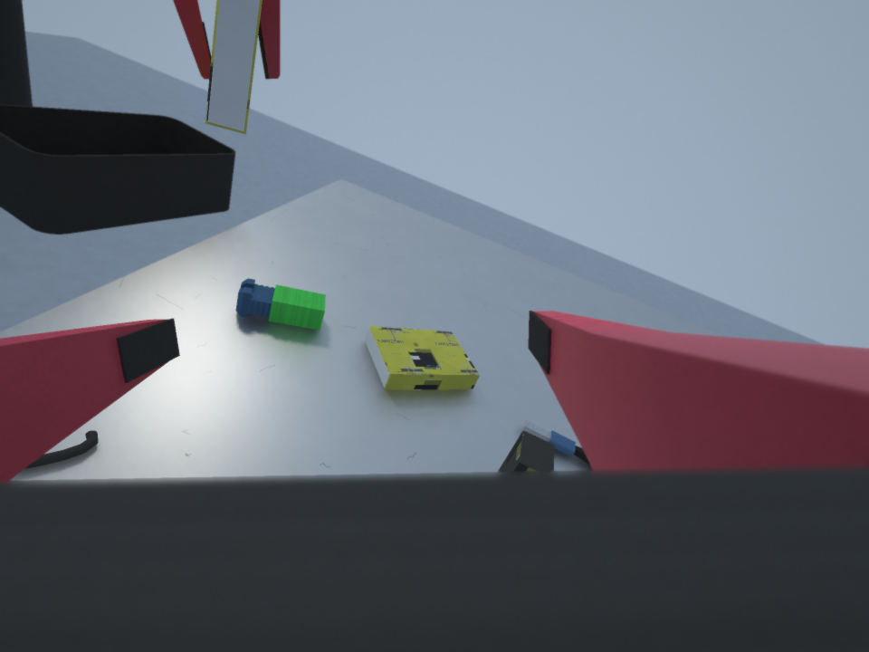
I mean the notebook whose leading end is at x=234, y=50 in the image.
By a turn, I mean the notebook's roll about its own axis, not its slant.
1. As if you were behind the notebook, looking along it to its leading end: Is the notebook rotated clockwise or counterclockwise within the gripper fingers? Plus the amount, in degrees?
counterclockwise, 18°

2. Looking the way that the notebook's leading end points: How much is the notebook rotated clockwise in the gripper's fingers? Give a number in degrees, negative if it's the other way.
-18
